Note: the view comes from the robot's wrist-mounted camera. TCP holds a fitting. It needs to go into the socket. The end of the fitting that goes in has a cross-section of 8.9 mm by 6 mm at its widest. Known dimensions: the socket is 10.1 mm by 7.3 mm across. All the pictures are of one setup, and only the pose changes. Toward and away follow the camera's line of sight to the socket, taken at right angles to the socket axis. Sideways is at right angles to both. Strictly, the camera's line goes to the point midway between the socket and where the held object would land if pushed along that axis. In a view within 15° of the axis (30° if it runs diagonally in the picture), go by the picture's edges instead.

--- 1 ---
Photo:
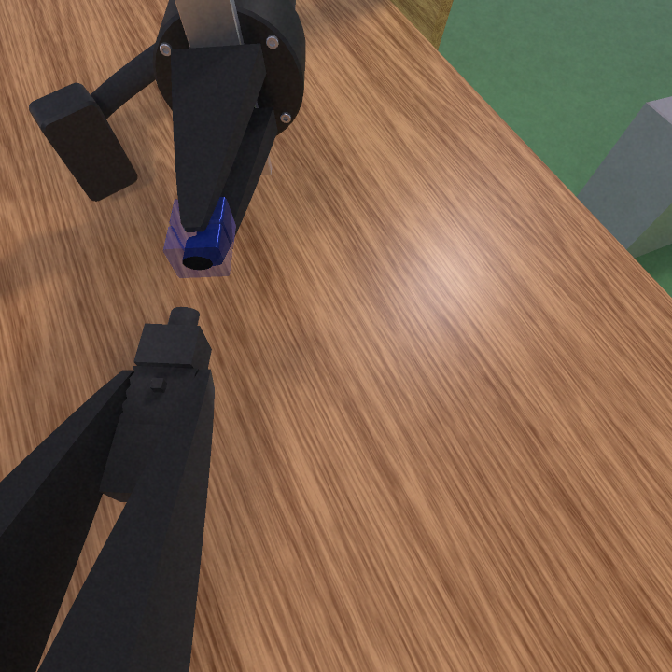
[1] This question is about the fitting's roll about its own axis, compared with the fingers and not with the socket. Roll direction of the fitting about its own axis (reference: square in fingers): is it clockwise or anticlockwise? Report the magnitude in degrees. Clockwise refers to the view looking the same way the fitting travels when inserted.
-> 0 degrees
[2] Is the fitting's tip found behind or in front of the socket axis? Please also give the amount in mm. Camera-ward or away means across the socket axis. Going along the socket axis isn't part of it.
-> in front, 2 mm
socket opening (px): (197, 263)
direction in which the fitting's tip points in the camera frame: [0.05, -0.87, 0.49]

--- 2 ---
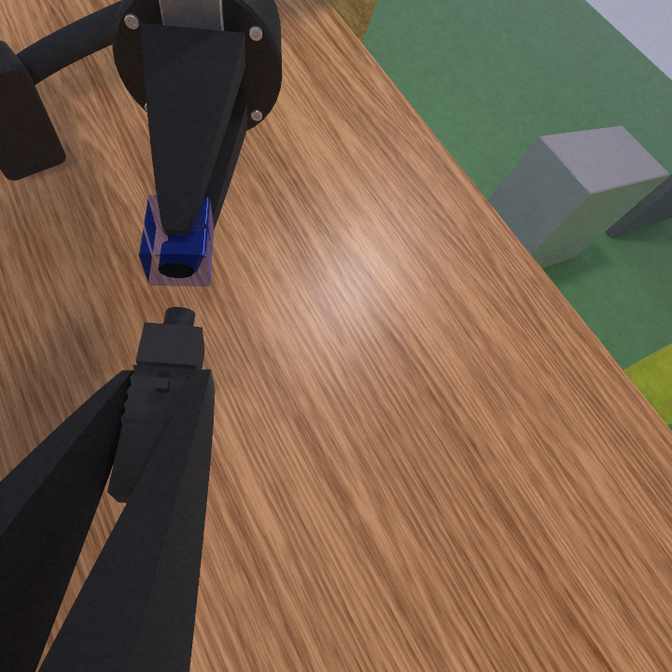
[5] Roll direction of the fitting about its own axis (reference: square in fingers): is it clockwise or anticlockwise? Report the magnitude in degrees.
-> clockwise, 11 degrees
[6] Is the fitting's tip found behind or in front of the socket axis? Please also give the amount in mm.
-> behind, 11 mm
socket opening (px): (176, 270)
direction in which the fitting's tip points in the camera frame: [0.00, -0.87, 0.50]

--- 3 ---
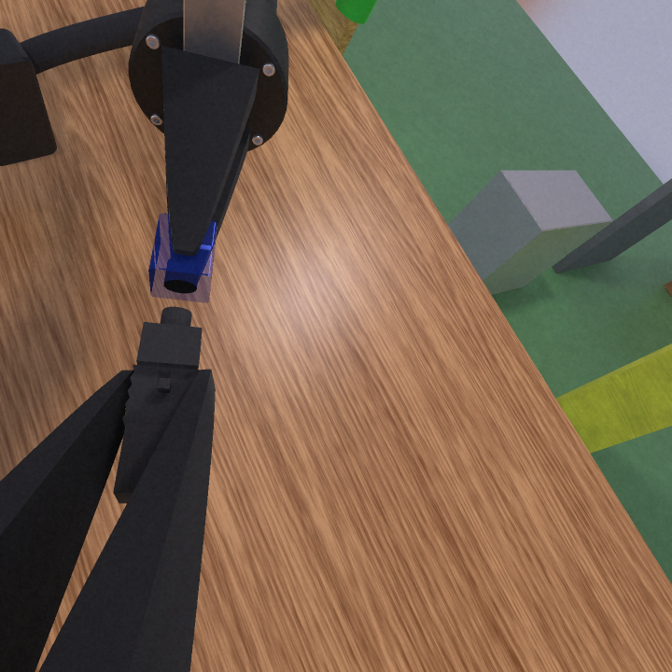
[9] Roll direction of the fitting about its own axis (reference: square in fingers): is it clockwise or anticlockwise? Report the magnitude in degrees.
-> clockwise, 16 degrees
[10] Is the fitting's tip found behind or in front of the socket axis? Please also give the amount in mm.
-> 0 mm
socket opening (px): (180, 286)
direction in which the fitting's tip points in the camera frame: [-0.04, -0.87, 0.49]
